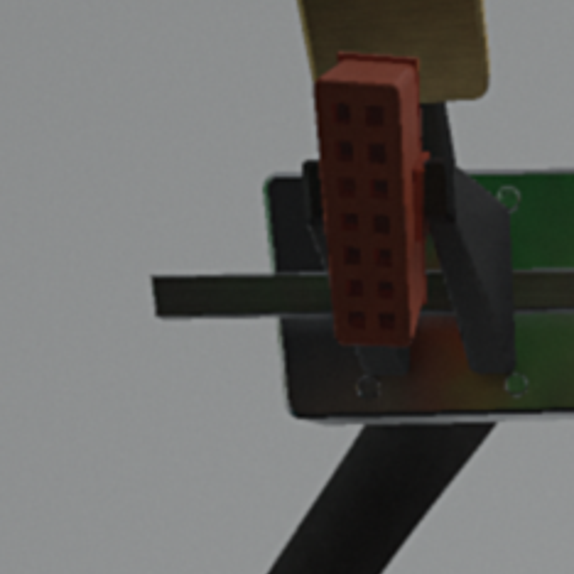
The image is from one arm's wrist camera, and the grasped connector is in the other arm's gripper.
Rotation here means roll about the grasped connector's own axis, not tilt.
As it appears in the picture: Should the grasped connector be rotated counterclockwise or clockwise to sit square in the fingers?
Counterclockwise
